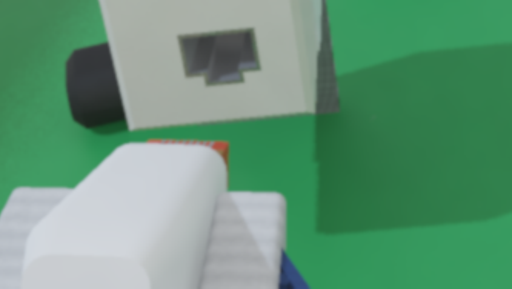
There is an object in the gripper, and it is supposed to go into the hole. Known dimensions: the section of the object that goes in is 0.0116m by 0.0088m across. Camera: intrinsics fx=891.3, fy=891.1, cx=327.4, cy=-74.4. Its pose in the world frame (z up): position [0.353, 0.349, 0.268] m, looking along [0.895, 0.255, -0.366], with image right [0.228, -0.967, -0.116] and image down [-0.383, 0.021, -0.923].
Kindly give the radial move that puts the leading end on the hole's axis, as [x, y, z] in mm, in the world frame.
[0.2, -0.7, 0.2]
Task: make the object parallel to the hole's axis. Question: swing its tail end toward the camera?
no
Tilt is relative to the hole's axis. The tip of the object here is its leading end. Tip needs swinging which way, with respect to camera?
Toward the camera.
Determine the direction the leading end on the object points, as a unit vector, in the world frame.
[0.90, 0.22, -0.37]
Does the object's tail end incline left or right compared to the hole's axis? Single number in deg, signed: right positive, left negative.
-7
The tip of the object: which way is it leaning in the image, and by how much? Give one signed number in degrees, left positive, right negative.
-7°
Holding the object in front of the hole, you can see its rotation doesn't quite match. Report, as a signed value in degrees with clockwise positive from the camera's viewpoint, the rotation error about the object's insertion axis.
+8 degrees
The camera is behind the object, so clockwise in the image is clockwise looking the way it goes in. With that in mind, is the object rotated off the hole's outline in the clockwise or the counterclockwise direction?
It's rotated off in the clockwise direction.
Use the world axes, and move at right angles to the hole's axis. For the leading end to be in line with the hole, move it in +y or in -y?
-y
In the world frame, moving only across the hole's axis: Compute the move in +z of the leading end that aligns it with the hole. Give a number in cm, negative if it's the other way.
+0.02
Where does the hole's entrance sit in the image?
[219, 52]
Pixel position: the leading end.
[189, 162]
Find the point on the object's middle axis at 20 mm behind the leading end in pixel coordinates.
[158, 206]
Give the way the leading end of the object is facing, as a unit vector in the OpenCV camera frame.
[0.03, 0.00, 1.00]
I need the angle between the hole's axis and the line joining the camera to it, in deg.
31°
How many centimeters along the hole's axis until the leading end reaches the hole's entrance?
3.15 cm
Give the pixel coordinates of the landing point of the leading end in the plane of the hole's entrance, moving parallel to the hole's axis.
[215, 54]
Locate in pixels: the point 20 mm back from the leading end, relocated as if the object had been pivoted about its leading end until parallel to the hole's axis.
[165, 261]
